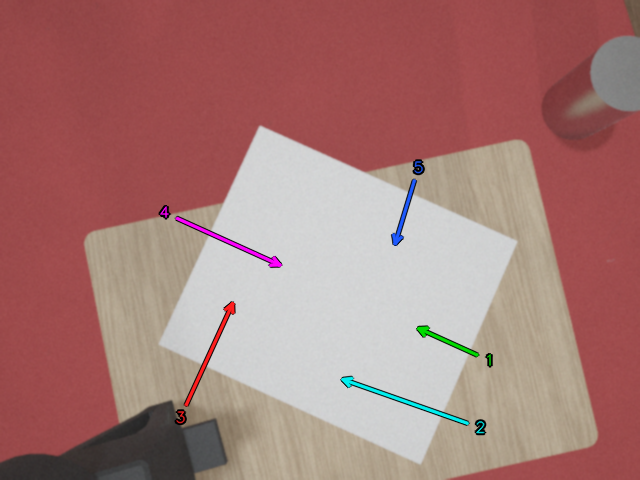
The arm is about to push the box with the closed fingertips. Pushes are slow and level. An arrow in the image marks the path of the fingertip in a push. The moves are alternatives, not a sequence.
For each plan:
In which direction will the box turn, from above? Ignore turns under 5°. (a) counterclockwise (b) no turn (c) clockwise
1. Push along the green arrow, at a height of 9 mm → b
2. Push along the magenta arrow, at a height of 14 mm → b
